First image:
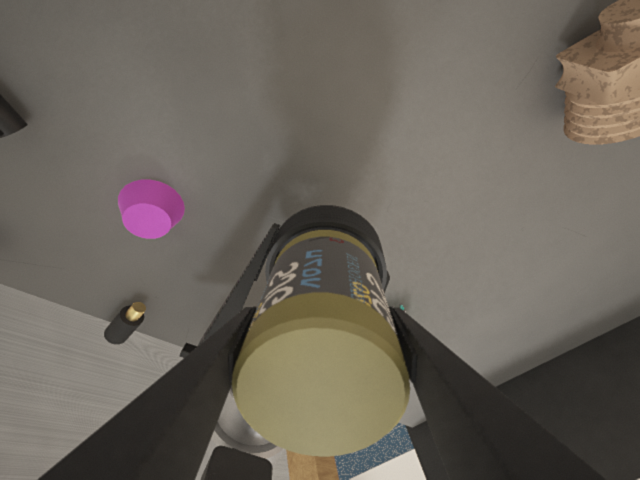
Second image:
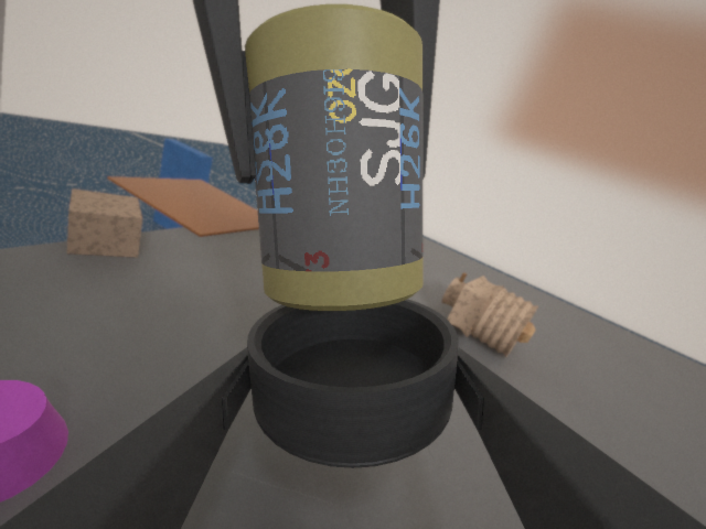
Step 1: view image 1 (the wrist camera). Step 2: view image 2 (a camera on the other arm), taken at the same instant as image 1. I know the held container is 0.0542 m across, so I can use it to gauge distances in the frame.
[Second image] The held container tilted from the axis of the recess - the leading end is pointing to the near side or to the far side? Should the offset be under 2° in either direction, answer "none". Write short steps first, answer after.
If it were straight, the held container would be seen about 69° from end-on
It's seen about 76° from end-on
Its back end leans 76 - 69 = 7° to the far side, so its leading end points to the near side
Answer: Near side

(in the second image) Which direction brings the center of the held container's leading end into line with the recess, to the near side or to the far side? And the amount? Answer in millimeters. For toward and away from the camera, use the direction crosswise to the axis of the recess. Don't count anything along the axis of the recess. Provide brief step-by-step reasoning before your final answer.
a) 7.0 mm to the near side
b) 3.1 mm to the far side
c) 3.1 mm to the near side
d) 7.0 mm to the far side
The second image: leading end at (344, 289), recess at (352, 328)
The first image: leading end at (325, 277), recess at (325, 276)
Let g be the gap along the axis, d the offset away from the second image's camera, and s the offset to the right in the second image
s ≈ -2.9 mm
In the second image it looks 13.4 mm out along the axis: 0.89 g + 0.45 d + 0.01 s = 13.4
In the first image it looks 0.3 mm out along the axis: 0.57 g - 0.77 d + 0.29 s = 0.3
Solving: g = 11.5 mm, d = 7.0 mm
Answer: a

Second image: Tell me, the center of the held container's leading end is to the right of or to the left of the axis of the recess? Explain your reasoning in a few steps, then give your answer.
Leading end at (344, 289), recess at (352, 328)
Gap along the axis ≈ 11.5 mm
Pushed straight in, it lands at (344, 319)
Its miss has a component of 8.4 px left
Scale that way ≈ 2.87 px/mm
Offset = 8.4 / 2.87 = 2.9 mm
Answer: Left

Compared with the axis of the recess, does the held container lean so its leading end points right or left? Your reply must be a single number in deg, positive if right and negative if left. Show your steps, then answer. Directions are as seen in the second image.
Leading end at (344, 289)
50 mm back along its center line: (337, 139)
If it were straight, that would be at (342, 137)
The difference has a component of 5.4 px left
At about 3.15 px/mm, that's 5.4 / 3.15 = 1.7 mm
Its back end leans asin(1.7 / 50) = 2° that way, so its leading end points right
Answer: 2
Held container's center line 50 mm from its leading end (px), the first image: (322, 338)
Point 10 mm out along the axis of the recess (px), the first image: (324, 287)
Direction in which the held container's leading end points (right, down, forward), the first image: [0.04, -0.35, 0.93]
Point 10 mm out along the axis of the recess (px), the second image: (352, 300)
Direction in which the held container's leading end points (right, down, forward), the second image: [0.04, 0.99, 0.16]
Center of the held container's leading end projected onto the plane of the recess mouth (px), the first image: (325, 265)

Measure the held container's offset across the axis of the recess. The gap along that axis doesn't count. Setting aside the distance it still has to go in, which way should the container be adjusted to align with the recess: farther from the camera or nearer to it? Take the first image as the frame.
Farther
